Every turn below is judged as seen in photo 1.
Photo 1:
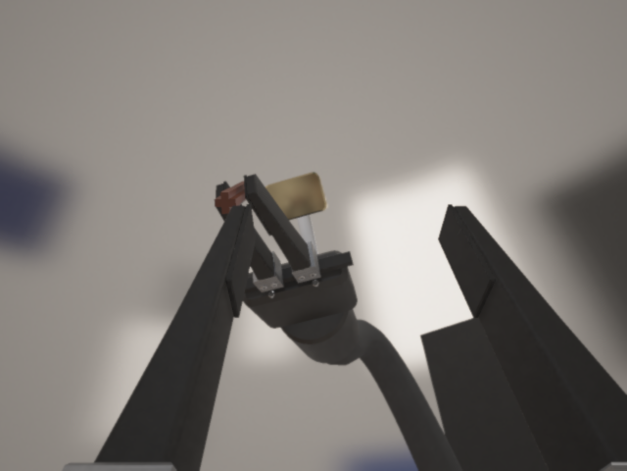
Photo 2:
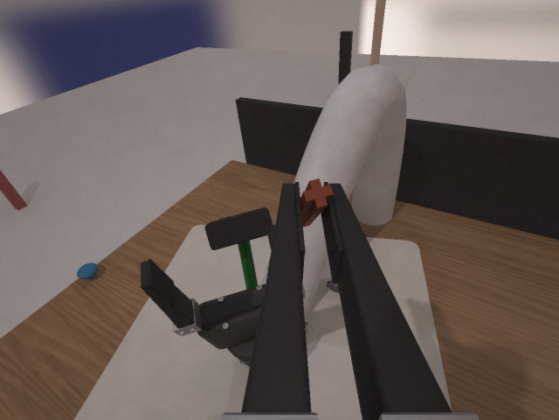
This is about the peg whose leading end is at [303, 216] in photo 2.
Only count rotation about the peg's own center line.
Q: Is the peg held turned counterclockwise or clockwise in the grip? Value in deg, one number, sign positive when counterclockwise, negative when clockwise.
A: -16
